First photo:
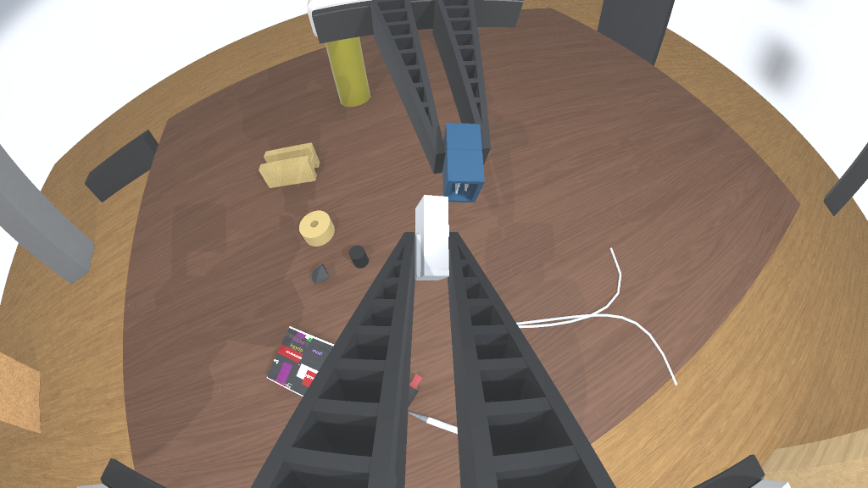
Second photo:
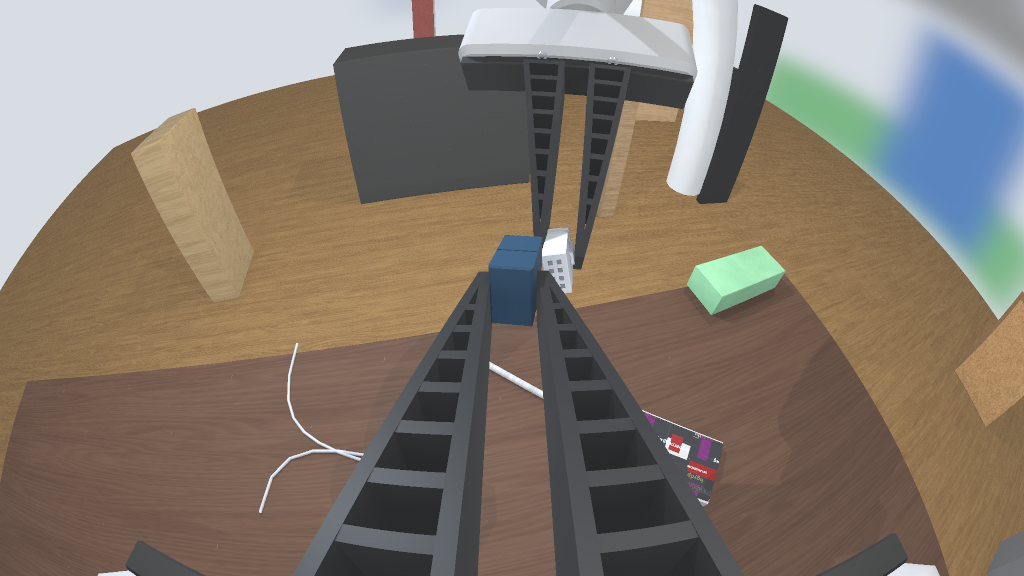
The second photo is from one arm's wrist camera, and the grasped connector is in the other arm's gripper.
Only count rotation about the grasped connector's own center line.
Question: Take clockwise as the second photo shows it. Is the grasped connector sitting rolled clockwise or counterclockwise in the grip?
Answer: counterclockwise
